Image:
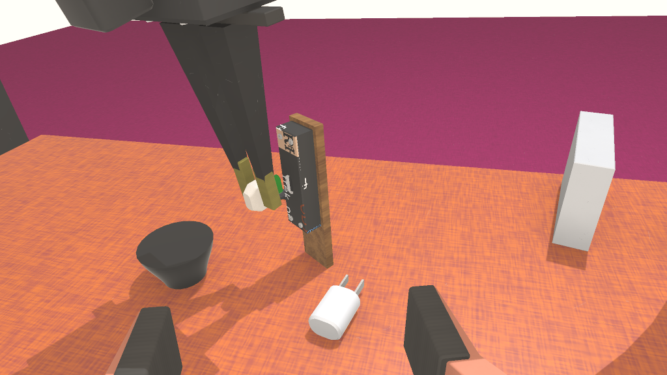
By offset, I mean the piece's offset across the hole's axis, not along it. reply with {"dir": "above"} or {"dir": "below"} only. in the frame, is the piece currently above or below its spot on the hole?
{"dir": "above"}
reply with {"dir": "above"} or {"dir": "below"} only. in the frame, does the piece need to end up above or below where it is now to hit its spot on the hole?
{"dir": "below"}
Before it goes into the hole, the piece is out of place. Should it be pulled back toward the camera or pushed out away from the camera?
Pulled back
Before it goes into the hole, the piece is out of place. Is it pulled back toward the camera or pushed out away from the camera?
Pushed out
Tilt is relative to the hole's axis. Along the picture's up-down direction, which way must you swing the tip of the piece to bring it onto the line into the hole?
Downward
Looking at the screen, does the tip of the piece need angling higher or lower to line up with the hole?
Lower
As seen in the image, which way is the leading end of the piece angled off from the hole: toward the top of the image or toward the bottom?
top
